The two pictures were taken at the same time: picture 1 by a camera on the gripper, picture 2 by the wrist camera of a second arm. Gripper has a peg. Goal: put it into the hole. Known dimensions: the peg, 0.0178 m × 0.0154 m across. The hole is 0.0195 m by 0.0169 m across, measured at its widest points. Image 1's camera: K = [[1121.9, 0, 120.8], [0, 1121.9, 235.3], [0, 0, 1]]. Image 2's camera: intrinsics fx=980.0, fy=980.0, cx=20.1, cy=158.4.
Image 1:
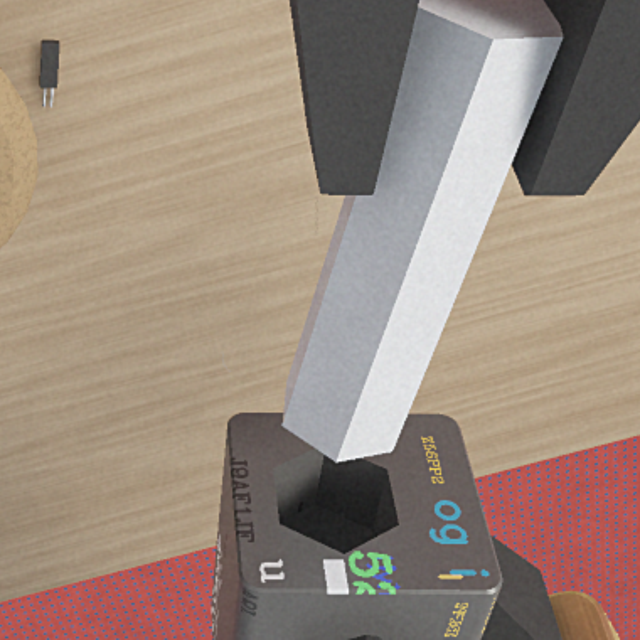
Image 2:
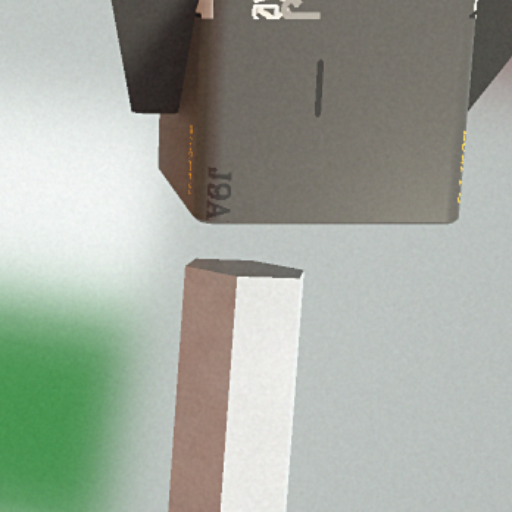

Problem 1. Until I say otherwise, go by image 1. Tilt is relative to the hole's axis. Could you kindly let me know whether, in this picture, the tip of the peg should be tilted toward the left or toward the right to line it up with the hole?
The tip should be tilted toward the right.
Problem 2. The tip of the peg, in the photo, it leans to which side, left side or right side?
left
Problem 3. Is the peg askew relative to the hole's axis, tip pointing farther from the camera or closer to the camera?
Closer
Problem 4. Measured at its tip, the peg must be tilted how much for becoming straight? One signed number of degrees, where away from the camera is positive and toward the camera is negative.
+6°
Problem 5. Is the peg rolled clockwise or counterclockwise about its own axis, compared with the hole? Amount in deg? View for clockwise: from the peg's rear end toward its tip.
Clockwise, 10°
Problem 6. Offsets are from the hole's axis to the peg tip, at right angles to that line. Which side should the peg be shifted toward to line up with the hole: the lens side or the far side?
the lens side
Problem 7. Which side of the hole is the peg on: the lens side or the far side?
the far side
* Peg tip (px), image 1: (337, 416)
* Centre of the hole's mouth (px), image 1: (334, 496)
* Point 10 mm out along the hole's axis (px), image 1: (343, 451)
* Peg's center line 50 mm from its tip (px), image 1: (447, 112)
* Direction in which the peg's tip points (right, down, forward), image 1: [-0.14, 0.79, 0.59]
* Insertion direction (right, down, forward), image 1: [0.00, 0.76, 0.65]
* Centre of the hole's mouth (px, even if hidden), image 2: (285, 187)
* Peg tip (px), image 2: (245, 268)
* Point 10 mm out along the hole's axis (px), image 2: (282, 257)
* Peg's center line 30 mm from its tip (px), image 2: (230, 477)
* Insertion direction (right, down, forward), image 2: [0.00, -0.98, -0.18]
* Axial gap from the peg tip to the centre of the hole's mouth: 12 mm
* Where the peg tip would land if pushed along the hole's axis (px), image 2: (248, 186)
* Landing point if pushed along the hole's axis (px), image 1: (328, 467)
